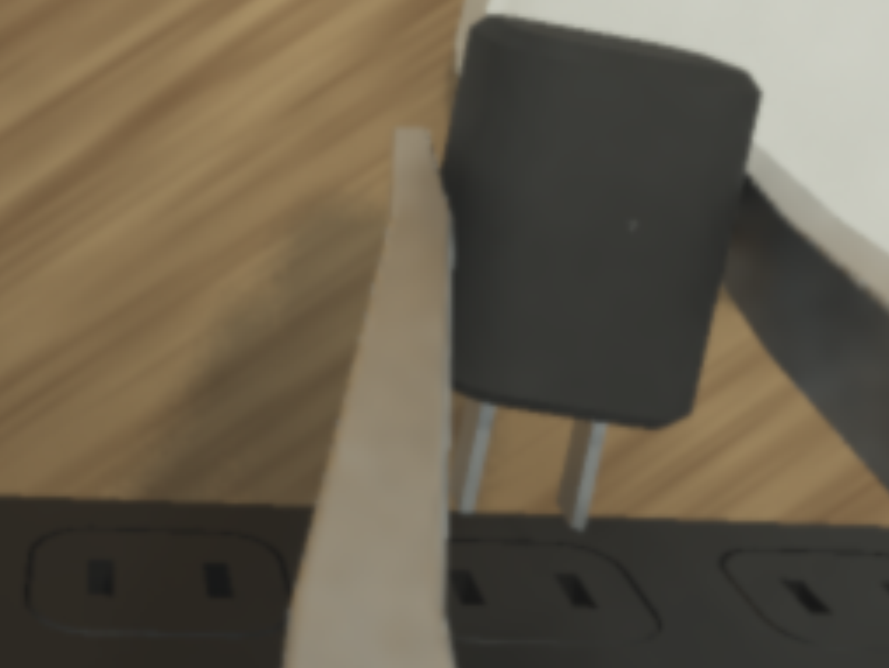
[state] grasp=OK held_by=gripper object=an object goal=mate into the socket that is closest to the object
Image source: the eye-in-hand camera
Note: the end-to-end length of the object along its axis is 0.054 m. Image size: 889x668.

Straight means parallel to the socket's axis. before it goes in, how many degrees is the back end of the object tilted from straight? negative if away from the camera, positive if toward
-2.0°
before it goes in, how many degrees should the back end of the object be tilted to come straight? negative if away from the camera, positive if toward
+2.0°
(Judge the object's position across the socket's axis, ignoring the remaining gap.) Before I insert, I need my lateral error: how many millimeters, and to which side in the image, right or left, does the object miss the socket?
1.6 mm, left
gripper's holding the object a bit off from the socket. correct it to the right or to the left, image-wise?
to the right
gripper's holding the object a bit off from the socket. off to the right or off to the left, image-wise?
to the left
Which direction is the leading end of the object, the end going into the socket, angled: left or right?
left
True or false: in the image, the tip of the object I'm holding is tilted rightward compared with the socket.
False
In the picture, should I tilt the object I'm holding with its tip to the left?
No
